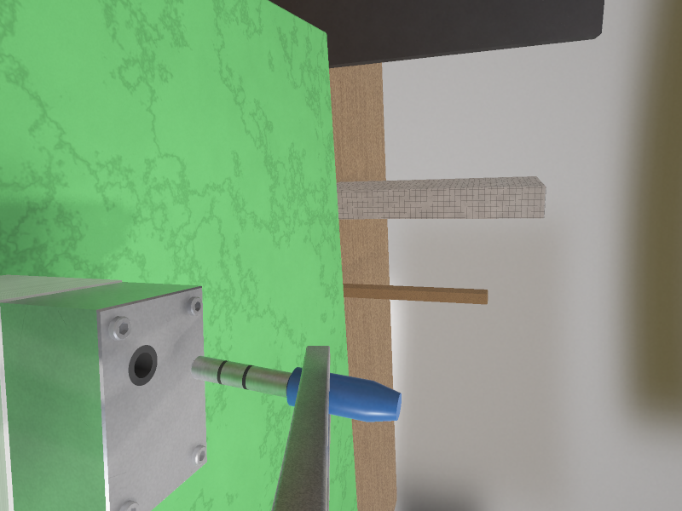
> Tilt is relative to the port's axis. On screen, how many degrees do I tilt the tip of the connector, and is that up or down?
4°, down
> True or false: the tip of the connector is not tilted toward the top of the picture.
False
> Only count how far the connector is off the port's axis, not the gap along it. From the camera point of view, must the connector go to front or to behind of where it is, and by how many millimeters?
To front, 10.1 mm
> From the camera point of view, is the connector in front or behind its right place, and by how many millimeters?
Behind, 10.1 mm
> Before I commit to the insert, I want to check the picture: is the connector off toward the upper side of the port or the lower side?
It's off toward the upper side in the picture.
